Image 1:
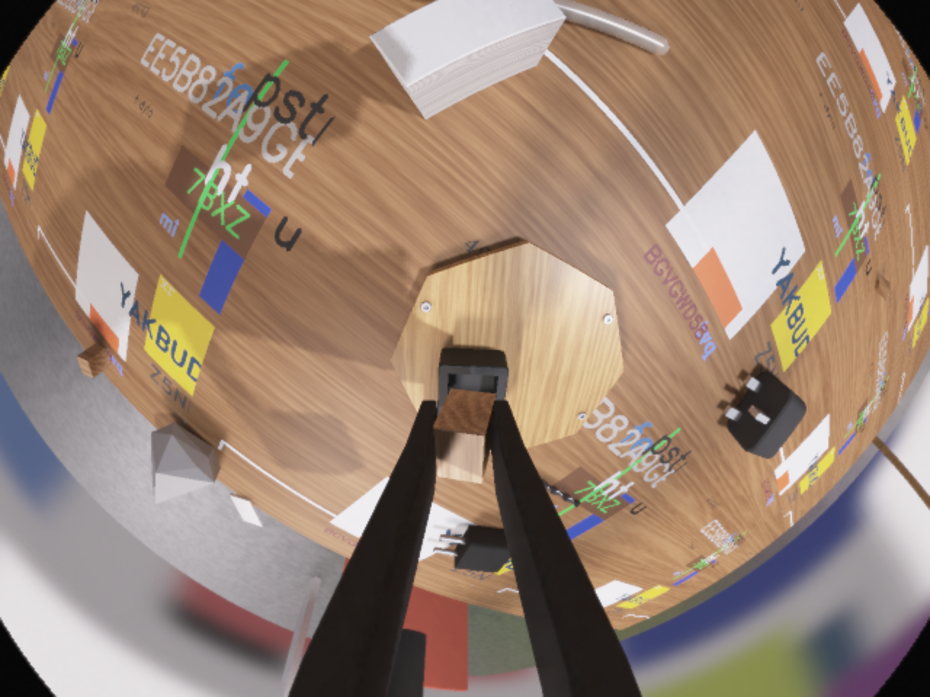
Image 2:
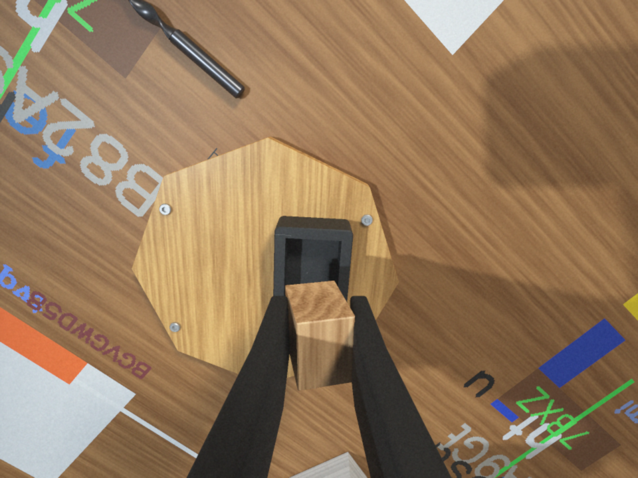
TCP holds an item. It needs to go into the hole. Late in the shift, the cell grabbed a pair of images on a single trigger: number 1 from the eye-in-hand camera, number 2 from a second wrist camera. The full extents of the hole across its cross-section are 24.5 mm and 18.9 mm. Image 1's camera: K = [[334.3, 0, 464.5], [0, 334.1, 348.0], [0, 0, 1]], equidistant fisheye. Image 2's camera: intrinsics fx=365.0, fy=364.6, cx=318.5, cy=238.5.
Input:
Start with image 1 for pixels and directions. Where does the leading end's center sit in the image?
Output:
(473, 415)

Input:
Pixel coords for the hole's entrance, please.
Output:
(471, 401)

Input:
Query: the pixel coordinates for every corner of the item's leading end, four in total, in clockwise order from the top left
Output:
(451, 387), (496, 393), (493, 440), (452, 434)

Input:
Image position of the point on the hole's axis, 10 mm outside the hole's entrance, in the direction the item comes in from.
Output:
(471, 417)

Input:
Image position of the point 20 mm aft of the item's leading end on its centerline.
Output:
(459, 455)

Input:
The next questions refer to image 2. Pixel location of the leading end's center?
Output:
(310, 312)

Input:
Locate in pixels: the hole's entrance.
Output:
(311, 272)

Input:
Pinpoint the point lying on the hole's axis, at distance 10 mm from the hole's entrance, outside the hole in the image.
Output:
(311, 285)

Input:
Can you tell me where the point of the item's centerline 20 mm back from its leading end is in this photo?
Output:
(325, 352)

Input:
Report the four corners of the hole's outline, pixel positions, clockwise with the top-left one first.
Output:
(285, 238), (341, 240), (336, 305), (283, 302)

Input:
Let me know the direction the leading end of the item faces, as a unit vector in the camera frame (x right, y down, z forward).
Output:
[-0.21, -0.33, 0.92]

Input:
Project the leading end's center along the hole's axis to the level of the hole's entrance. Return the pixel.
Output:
(311, 288)

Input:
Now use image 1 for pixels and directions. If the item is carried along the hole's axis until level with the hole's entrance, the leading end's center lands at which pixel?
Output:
(472, 388)

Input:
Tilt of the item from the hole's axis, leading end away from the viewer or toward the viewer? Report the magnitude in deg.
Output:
Away, 1°

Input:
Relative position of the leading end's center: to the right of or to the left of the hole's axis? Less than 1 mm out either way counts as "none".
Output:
none

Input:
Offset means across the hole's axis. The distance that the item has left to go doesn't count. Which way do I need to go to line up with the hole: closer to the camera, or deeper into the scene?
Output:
Deeper into the scene.

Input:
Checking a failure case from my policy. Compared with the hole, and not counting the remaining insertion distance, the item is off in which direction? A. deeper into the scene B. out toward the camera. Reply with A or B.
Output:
B

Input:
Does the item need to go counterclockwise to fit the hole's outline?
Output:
No

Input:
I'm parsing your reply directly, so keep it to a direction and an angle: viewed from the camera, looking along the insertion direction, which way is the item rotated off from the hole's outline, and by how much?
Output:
counterclockwise 3°

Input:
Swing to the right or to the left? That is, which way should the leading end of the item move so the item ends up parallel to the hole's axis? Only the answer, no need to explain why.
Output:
Left

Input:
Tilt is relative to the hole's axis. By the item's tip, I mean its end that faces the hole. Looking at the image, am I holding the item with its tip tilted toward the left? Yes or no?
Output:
No
